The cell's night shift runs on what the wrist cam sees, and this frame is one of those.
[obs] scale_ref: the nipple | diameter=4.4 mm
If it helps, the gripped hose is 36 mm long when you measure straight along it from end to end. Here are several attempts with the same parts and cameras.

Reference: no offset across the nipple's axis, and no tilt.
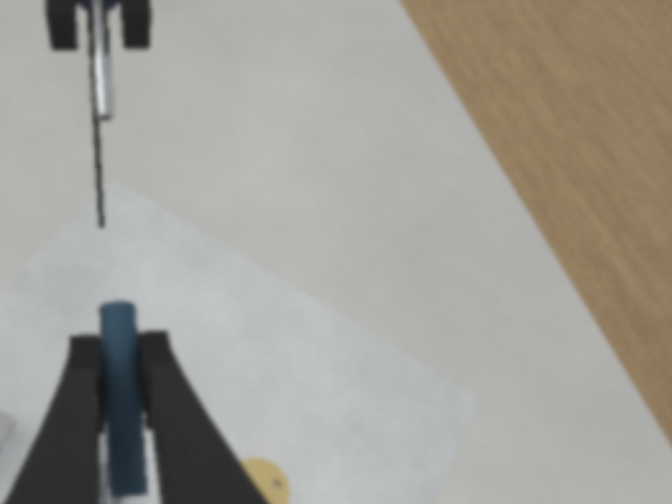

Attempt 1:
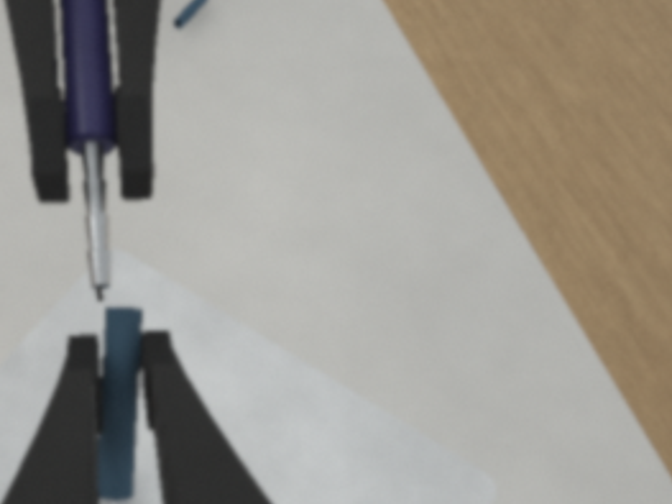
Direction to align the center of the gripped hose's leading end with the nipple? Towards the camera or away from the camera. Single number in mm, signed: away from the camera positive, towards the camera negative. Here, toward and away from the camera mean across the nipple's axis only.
-10.1
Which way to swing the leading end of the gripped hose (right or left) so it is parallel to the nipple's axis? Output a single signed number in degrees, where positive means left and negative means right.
6

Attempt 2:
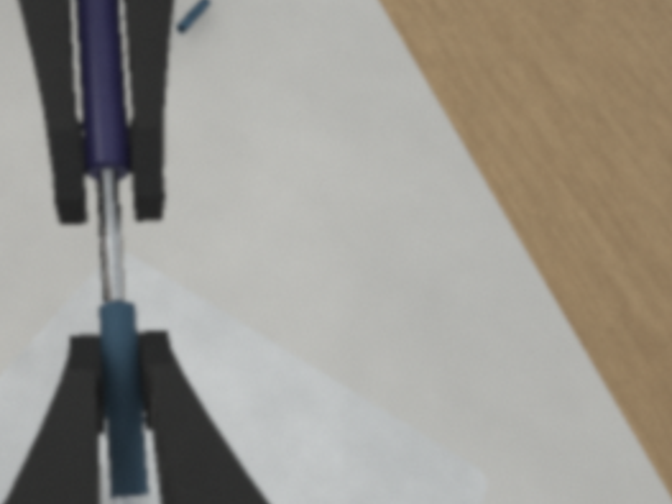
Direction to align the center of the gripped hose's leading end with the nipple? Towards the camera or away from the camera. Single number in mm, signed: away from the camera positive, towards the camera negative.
0.0
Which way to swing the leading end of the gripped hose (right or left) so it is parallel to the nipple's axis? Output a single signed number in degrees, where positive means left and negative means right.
0

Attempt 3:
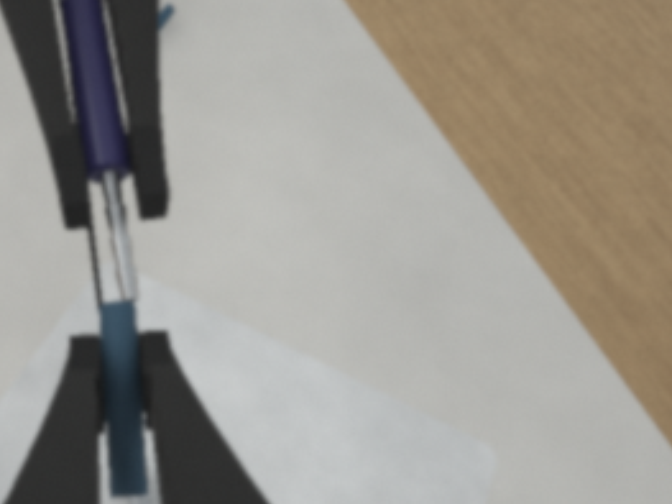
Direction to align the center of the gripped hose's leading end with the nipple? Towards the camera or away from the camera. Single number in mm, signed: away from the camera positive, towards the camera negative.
0.2
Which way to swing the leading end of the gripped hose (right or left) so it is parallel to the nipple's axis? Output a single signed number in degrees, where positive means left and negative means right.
5

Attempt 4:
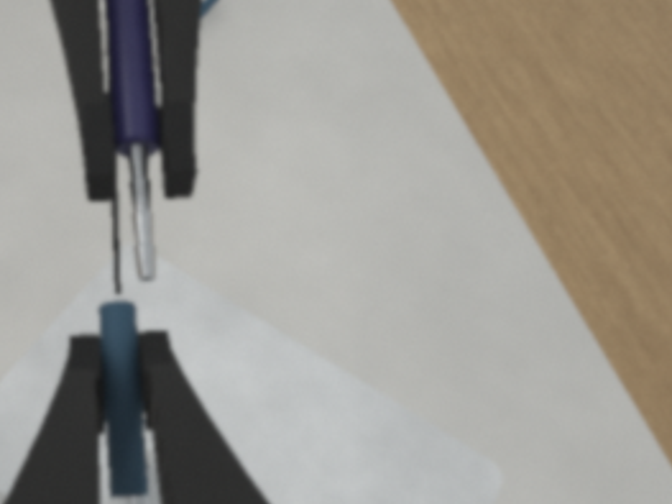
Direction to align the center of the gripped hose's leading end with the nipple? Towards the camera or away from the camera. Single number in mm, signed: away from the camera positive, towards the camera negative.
-3.6
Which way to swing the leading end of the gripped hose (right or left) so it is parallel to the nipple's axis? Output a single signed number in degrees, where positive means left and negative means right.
0

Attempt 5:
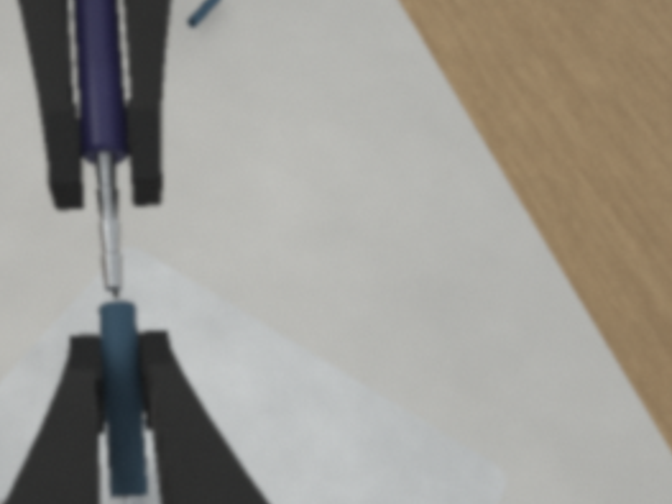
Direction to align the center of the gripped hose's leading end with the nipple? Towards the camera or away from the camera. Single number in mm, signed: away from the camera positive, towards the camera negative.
-4.7
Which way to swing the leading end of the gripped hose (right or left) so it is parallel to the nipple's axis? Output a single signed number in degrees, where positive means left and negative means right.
0
